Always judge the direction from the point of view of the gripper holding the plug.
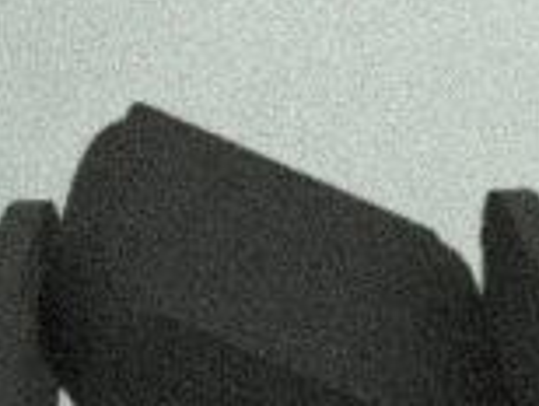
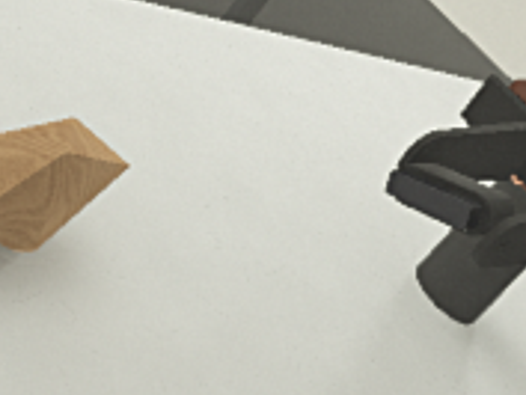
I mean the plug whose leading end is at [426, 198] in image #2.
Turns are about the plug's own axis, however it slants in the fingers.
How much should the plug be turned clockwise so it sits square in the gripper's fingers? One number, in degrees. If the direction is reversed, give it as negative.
-25
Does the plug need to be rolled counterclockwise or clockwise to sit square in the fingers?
counterclockwise
